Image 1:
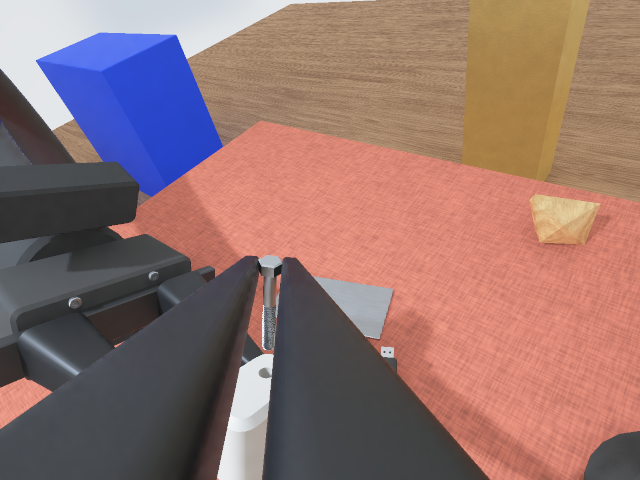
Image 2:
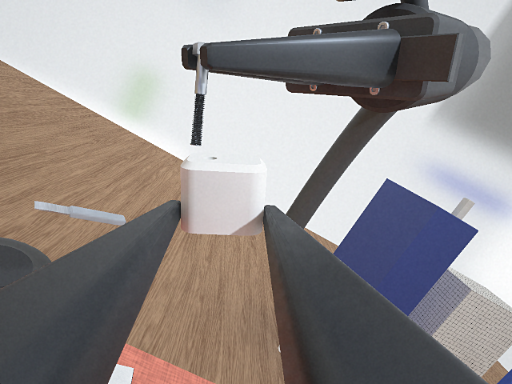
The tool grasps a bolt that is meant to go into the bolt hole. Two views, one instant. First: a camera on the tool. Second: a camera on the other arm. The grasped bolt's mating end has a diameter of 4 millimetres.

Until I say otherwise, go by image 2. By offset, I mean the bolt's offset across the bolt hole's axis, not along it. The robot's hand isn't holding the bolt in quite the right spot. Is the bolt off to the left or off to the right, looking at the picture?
It's off to the left.

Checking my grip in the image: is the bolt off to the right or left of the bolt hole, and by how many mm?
Left, 5 mm

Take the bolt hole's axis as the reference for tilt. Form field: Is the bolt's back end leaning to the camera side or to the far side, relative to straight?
The back end leans 3.5° to the far side.

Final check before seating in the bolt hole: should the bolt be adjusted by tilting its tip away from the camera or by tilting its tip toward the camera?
It should be adjusted by tilting its tip 3.5° away from the camera.

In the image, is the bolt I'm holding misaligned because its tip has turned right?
No

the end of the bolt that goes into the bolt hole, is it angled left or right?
left

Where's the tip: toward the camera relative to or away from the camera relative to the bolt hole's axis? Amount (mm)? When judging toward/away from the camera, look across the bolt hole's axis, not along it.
toward, 4 mm

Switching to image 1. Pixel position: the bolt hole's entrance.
(266, 372)

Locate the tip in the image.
(268, 346)

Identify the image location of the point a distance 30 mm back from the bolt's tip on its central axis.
(270, 265)

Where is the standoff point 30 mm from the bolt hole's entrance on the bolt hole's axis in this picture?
(268, 286)

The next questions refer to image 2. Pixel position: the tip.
(195, 145)

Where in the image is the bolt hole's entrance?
(210, 158)

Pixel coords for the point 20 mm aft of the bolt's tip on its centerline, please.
(201, 82)

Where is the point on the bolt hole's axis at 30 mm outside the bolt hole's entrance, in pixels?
(212, 67)

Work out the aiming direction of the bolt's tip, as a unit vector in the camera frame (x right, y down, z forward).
[-0.13, 0.96, 0.23]

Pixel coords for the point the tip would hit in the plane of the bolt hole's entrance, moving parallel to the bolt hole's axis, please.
(195, 159)

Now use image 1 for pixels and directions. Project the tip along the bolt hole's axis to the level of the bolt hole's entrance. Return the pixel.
(267, 359)
